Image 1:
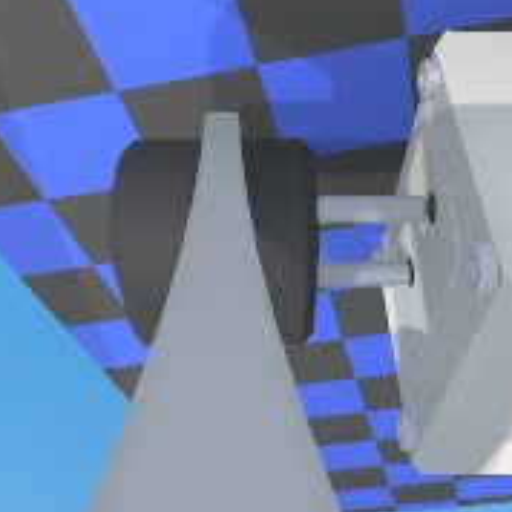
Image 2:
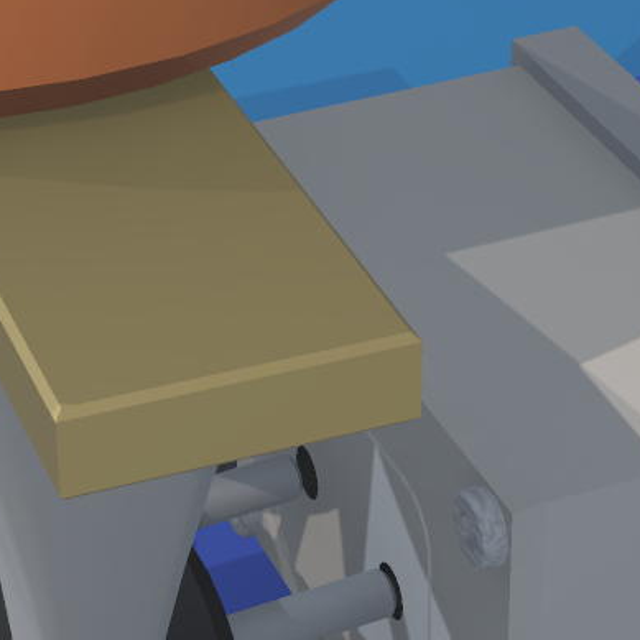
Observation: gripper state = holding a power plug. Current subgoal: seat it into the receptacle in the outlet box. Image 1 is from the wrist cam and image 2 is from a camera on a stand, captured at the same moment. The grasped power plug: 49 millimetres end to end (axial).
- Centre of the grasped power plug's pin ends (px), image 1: (416, 242)
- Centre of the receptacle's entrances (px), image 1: (420, 242)
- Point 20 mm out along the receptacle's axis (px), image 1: (303, 241)
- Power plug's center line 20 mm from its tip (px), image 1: (298, 244)
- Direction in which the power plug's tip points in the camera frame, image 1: [1.00, -0.02, -0.01]
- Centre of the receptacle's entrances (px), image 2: (347, 530)
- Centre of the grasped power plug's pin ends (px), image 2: (340, 531)
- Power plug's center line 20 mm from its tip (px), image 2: (136, 594)
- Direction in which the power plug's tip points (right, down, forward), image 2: [0.92, -0.25, 0.29]
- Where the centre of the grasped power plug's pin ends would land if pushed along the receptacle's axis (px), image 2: (347, 529)
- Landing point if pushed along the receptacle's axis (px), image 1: (420, 242)

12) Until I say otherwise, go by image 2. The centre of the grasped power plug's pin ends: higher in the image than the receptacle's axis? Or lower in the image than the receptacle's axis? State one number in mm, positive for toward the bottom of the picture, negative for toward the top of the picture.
-0.1

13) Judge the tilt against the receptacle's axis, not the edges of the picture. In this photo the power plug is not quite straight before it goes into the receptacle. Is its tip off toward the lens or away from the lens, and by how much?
Away from the lens, 1.6°

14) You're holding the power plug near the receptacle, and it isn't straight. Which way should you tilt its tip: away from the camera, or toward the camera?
toward

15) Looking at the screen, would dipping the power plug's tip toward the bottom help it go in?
Yes

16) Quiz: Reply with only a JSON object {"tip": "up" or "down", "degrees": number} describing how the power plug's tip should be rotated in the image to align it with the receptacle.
{"tip": "down", "degrees": 2.7}
